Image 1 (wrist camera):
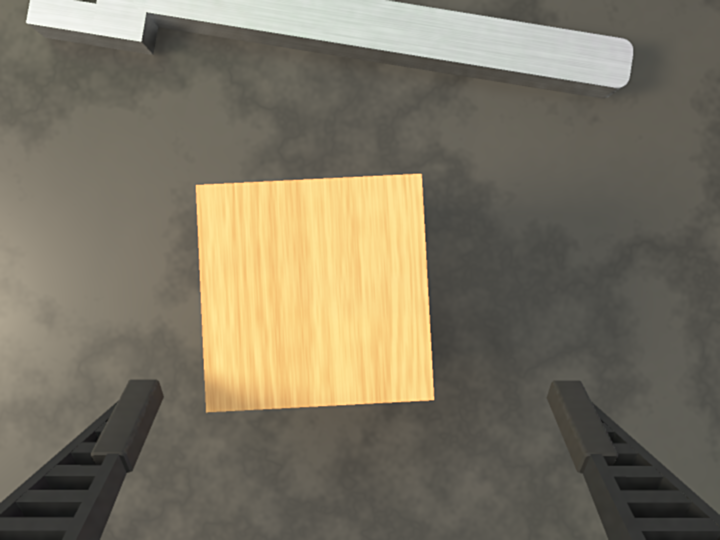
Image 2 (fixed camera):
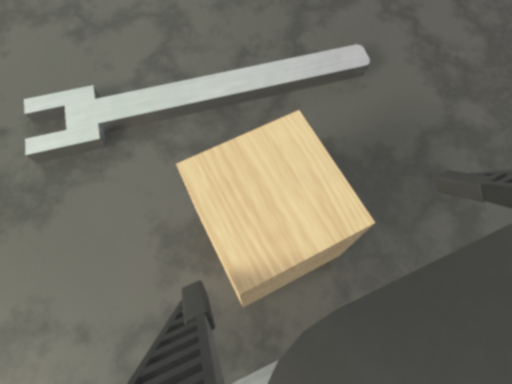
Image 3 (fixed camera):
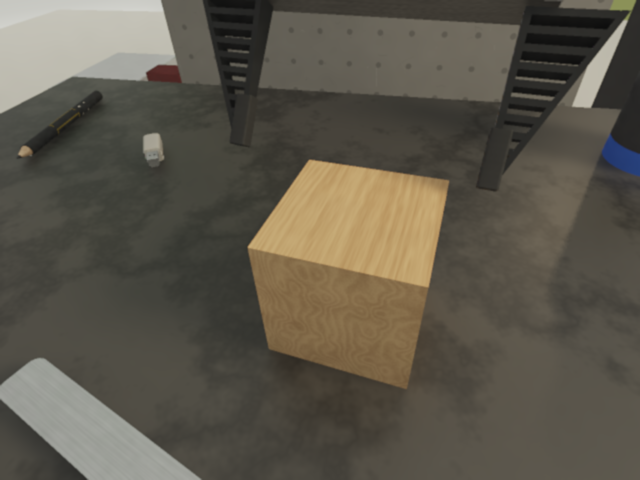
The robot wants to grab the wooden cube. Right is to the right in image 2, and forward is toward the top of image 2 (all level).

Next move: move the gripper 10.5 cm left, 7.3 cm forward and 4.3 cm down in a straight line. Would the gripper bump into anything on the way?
Yes.
